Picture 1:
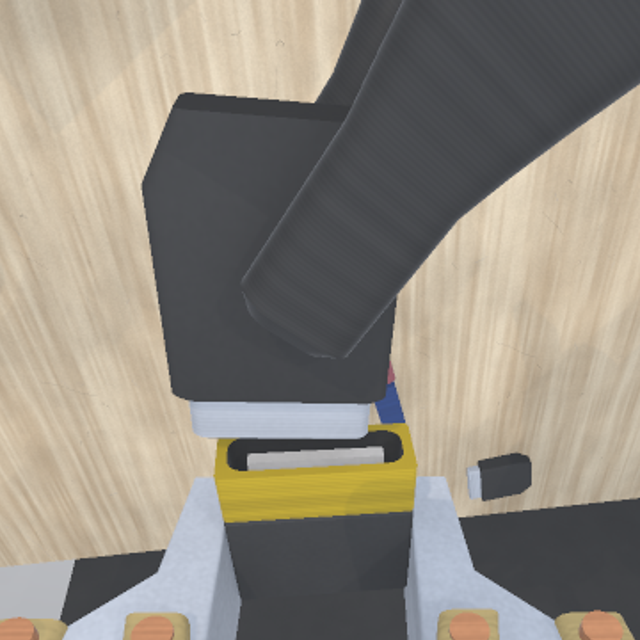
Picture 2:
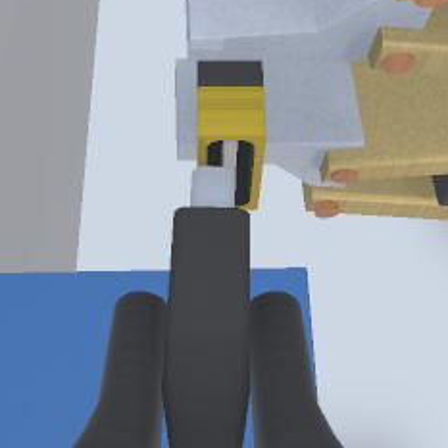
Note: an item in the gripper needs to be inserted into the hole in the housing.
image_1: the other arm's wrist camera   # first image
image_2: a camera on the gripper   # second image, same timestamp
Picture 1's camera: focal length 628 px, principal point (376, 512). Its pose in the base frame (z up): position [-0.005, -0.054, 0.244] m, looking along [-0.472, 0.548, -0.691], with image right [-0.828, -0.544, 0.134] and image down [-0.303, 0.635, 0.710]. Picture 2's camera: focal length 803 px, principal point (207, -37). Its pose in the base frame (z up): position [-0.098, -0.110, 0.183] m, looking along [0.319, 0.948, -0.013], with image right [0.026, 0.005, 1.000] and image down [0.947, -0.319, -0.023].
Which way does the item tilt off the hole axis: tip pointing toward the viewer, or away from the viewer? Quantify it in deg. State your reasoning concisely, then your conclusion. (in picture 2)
Tip at (213, 202)
20 mm back along its center line: (207, 349)
If it were straight, that would be at (213, 353)
The difference has a component of 3.1 px toward the viewer
At about 2.05 px/mm, that's 3.1 / 2.05 = 1.5 mm
Its tail end leans asin(1.5 / 20) = 4° that way, so its tip points away from the viewer
So: 4 deg away
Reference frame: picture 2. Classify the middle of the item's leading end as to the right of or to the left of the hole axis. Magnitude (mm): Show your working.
Tip at (213, 202), hole at (229, 175)
Gap along the axis ≈ 2.3 mm
Pushed straight in, it lands at (213, 187)
Its miss has a component of 16.7 px to the left
Scale that way ≈ 6.97 px/mm
Offset = 16.7 / 6.97 = 2.4 mm
So: 2.4 mm left
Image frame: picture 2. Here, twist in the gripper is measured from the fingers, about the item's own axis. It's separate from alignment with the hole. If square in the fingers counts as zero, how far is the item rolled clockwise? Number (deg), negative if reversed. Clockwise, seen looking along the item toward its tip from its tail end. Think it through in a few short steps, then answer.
Across its tip, its midline runs from (192, 201) to (233, 203)
Square in the fingers, that would run from (192, 201) to (233, 203)
So it's rolled about 0°
So: 0
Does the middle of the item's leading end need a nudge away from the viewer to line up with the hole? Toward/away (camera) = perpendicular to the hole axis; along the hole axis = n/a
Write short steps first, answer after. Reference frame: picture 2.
Picture 2: tip at (213, 202), hole at (229, 175)
Picture 1: tip at (281, 425), hole at (315, 449)
Let g be the gap along the axis, d the offset away from picture 2's camera, and s the offset to the right in picture 2
s ≈ -2.4 mm
In picture 2 it looks 3.7 mm out along the axis: 0.91 g + 0.41 d = 3.7
In picture 1 it looks -4.0 mm across the axis (right is positive): -1.0 d + 0.02 s = -4.0
Solving: g = 2.3 mm, d = 4.0 mm
So: No
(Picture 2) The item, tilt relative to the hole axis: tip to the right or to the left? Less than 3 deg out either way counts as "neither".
neither
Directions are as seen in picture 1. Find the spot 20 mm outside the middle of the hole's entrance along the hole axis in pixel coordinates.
(306, 297)
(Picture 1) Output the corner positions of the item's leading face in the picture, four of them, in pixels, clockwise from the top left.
(195, 410), (364, 413), (369, 440), (191, 438)
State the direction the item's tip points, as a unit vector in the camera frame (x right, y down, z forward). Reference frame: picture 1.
[-0.09, 0.73, 0.67]
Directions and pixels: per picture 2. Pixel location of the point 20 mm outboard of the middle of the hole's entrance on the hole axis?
(232, 325)
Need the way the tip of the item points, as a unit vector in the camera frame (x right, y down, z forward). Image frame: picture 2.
[0.04, -0.72, 0.69]
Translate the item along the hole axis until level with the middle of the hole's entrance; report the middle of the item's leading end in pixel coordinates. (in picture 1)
(283, 439)
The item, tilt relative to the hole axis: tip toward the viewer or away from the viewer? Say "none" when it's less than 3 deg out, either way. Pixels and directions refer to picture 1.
none
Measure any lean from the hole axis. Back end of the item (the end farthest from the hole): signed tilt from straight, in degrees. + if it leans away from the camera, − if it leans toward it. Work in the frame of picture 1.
2°
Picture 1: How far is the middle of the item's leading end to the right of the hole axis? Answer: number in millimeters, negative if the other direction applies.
-3.9
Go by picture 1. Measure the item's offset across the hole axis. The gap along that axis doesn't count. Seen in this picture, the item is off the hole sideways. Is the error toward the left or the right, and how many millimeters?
Toward the left, 3.9 mm
